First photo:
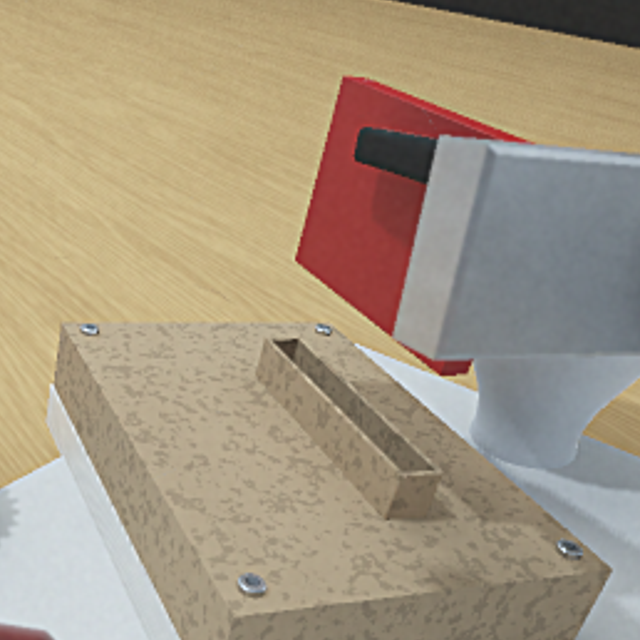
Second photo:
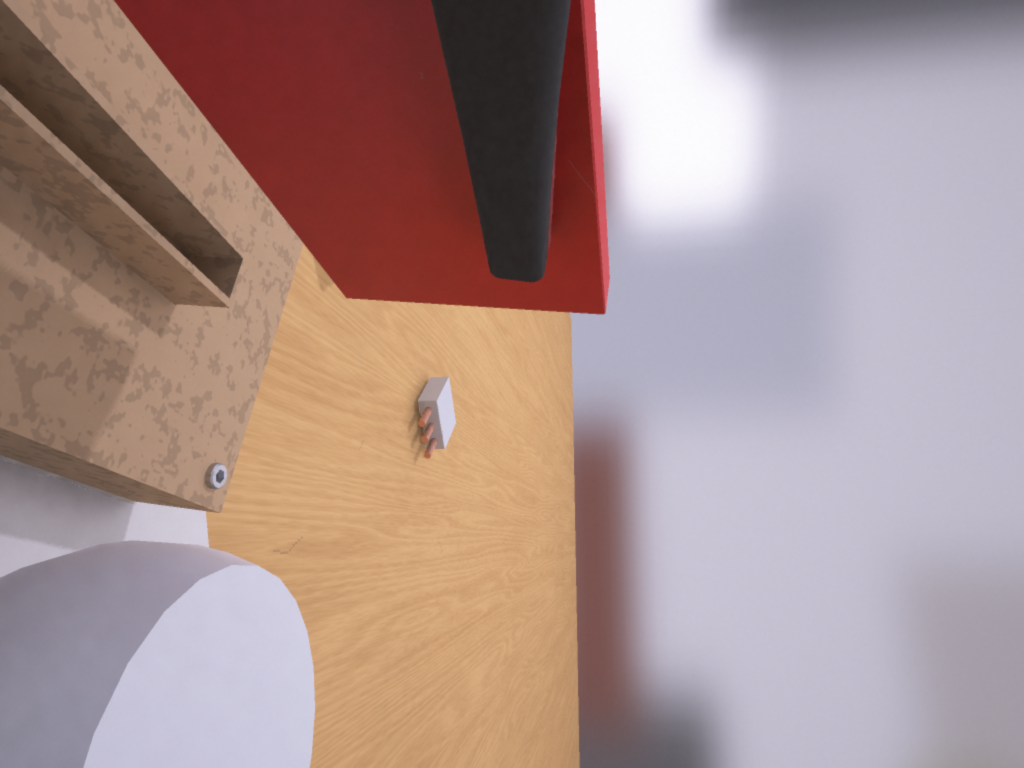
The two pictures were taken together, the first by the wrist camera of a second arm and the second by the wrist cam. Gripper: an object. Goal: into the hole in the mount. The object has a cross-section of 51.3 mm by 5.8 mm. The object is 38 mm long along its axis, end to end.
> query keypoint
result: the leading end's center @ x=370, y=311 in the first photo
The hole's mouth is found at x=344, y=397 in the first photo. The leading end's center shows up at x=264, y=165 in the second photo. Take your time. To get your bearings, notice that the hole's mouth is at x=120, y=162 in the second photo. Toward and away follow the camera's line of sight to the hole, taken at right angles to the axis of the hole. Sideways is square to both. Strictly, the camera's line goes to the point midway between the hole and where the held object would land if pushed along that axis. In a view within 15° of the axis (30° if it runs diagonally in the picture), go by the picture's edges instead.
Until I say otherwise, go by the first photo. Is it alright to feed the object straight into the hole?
Yes. It's lined up and straight, so slide it straight in.
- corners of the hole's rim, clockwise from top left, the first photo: x=270, y=339, x=298, y=339, x=435, y=470, x=402, y=472
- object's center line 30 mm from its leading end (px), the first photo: x=420, y=156
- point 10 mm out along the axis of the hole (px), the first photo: x=357, y=353
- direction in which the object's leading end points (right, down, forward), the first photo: [-0.15, 0.86, 0.49]
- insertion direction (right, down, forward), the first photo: [-0.15, 0.86, 0.49]
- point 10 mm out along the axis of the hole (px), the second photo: x=194, y=163
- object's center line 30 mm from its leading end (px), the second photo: x=522, y=171
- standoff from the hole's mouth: 19.0 mm
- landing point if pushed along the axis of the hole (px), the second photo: x=121, y=162
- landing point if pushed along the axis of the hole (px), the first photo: x=343, y=397
